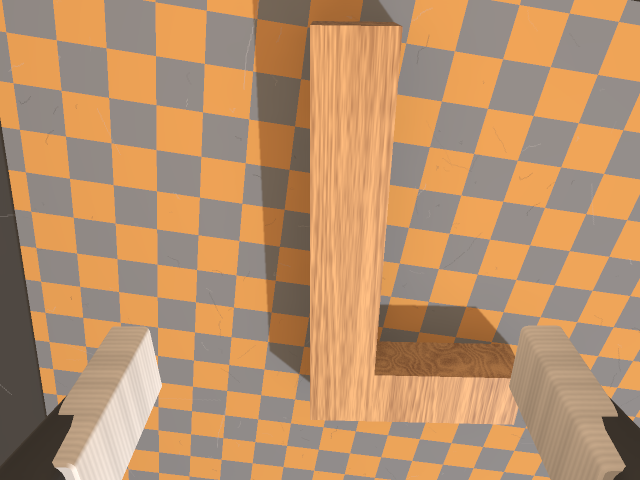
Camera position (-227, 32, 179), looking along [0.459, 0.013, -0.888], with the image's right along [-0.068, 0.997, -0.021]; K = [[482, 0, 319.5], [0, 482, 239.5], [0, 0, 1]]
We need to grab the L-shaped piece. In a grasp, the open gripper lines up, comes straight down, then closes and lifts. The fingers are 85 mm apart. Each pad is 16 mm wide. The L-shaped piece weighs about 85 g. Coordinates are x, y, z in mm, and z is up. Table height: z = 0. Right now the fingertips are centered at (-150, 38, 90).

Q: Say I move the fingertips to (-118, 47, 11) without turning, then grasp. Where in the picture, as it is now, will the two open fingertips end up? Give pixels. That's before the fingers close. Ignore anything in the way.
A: (244, 290) and (449, 290)

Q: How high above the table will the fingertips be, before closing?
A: 11 mm

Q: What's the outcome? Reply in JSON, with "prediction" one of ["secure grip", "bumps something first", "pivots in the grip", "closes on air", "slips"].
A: {"prediction": "secure grip"}
